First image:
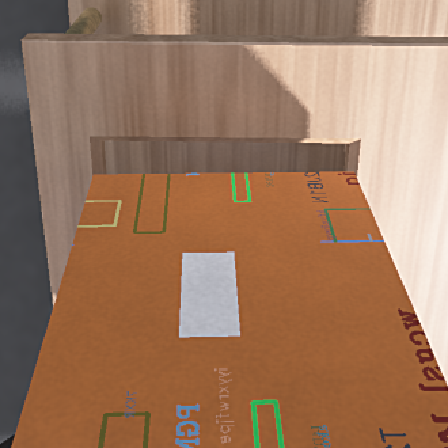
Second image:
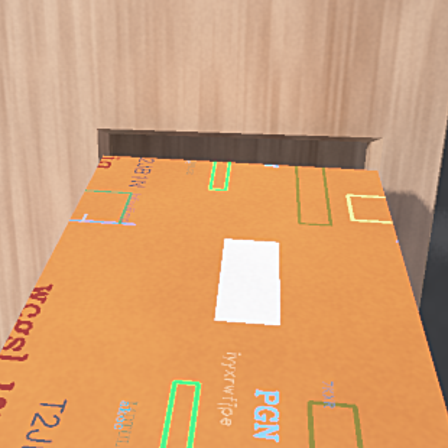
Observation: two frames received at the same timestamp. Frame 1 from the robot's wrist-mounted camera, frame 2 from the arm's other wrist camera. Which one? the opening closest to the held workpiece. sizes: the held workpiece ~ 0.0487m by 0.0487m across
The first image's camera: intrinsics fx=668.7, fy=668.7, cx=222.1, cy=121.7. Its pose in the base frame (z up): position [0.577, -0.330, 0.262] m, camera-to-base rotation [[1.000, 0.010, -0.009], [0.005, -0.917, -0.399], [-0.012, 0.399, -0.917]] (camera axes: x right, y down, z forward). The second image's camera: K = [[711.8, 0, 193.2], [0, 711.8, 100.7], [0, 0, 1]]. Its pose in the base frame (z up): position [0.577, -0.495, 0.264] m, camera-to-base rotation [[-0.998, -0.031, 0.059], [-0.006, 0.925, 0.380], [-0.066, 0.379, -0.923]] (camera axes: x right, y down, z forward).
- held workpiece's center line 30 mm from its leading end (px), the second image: [223, 393]
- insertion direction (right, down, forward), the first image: [0.01, -0.40, 0.92]
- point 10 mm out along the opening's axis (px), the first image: [223, 280]
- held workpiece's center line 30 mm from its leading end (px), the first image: [229, 393]
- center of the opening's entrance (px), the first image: [224, 251]
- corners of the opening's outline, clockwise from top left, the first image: [99, 144], [351, 147], [333, 344], [114, 342]
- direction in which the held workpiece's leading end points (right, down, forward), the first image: [-0.03, -0.41, 0.91]
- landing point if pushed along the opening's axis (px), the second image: [234, 251]
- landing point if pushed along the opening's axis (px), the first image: [224, 253]
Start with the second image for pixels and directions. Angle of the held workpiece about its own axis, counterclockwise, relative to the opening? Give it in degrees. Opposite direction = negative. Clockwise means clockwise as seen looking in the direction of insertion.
0.0
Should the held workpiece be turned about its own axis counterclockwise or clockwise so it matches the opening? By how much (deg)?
0.0°
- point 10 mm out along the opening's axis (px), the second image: [233, 284]
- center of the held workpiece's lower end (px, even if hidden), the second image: [234, 276]
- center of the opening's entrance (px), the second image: [234, 253]
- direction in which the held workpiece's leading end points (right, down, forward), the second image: [0.11, -0.36, 0.93]
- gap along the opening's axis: 8.4 mm
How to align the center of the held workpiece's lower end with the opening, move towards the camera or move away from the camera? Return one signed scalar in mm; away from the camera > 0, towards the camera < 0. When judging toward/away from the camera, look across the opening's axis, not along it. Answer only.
0.5
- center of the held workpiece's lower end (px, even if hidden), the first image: [223, 277]
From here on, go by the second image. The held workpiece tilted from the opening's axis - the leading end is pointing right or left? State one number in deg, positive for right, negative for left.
2.4
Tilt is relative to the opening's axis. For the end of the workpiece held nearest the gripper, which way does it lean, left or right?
left
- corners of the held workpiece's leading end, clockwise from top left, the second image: [106, 157], [373, 171], [350, 385], [115, 365]
